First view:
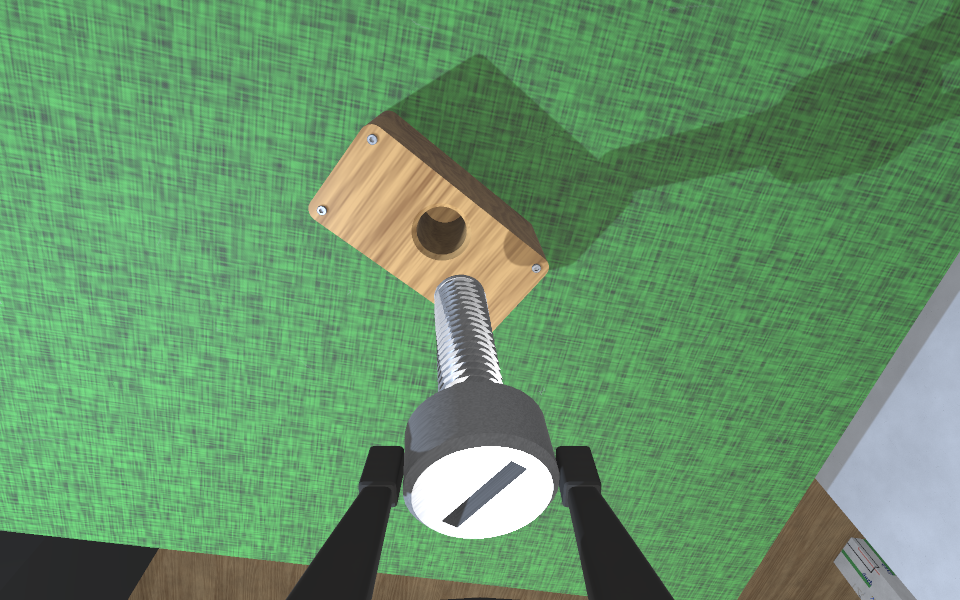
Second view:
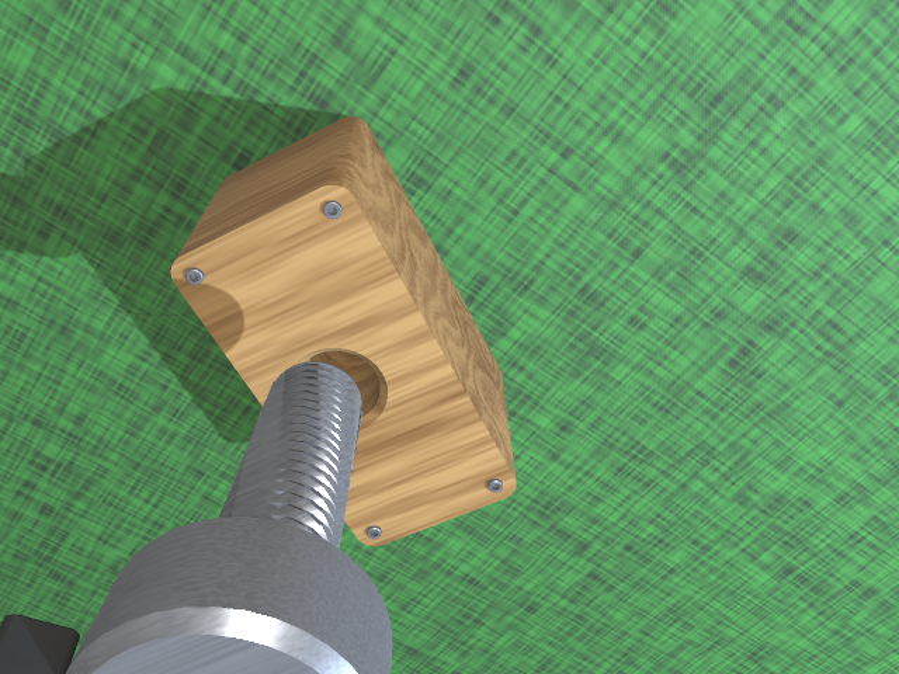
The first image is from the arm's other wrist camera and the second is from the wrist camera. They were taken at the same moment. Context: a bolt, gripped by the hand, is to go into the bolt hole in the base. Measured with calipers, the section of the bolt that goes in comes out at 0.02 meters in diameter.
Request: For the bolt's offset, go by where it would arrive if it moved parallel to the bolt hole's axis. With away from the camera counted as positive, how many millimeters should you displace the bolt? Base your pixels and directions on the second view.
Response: 16.7 mm

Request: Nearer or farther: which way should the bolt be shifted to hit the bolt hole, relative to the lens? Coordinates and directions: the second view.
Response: Farther

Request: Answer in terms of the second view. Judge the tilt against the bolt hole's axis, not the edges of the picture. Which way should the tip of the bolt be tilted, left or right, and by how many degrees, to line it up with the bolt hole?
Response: Left, 2 degrees

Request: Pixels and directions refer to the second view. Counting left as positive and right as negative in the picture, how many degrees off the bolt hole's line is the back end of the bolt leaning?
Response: 2°

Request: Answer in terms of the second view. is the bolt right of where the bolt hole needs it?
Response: no

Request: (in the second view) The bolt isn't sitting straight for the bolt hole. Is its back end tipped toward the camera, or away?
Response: Toward

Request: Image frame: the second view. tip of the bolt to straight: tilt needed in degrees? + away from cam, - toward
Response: -8°

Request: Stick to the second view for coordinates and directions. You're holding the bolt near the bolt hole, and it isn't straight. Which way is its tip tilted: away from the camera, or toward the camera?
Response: away
